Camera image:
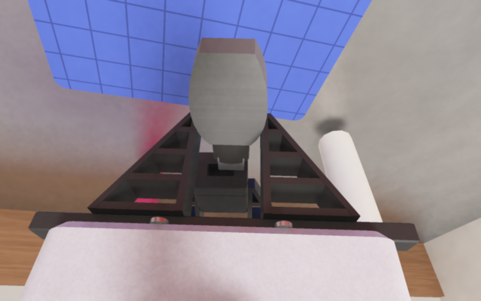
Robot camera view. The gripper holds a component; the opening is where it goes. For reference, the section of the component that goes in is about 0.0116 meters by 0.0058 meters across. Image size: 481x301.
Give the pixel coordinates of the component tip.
(231, 165)

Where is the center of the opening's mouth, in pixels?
(220, 169)

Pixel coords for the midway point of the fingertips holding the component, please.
(230, 121)

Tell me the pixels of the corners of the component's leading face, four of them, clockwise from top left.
(220, 159), (243, 160), (243, 170), (219, 169)

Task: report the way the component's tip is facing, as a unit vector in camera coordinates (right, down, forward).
[-0.01, 0.61, 0.80]

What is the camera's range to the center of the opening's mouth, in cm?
14.0 cm

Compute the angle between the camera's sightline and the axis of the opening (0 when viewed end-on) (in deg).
30°

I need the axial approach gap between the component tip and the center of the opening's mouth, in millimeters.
3 mm

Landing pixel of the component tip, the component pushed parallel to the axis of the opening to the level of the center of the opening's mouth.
(231, 168)

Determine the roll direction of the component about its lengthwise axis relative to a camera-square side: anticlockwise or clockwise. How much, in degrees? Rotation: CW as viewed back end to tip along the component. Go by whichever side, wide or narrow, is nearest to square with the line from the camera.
Clockwise, 4°

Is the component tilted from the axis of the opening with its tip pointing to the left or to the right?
Left

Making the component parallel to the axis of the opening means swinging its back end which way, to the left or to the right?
Left

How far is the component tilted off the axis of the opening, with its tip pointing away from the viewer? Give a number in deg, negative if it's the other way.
-4

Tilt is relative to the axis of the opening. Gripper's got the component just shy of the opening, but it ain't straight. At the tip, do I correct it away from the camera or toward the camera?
Away

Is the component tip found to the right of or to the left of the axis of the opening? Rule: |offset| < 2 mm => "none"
Right

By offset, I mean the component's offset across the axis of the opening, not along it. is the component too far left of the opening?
no
